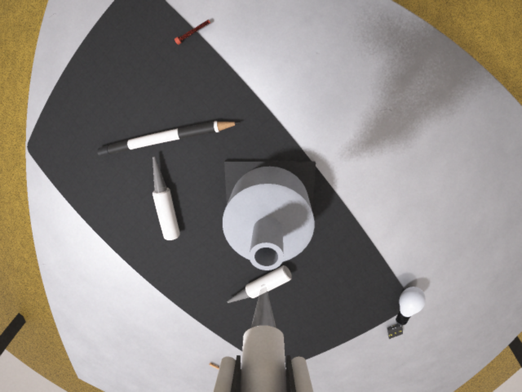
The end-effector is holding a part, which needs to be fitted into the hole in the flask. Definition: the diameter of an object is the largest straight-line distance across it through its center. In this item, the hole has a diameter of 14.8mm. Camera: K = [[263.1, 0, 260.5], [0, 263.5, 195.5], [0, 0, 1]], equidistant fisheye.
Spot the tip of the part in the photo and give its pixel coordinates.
(263, 285)

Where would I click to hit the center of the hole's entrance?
(266, 257)

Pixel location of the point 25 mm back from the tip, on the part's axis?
(263, 323)

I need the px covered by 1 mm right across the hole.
1.6

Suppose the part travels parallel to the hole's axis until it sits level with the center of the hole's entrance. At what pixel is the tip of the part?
(266, 248)

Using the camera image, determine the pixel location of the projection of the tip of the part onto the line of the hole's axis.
(263, 294)

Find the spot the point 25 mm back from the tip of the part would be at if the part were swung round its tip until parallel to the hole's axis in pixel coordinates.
(261, 323)

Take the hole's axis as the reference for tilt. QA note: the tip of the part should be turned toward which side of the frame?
Right

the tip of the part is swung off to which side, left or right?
left

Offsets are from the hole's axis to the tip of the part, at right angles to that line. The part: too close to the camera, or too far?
Too close

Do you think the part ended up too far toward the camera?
Yes
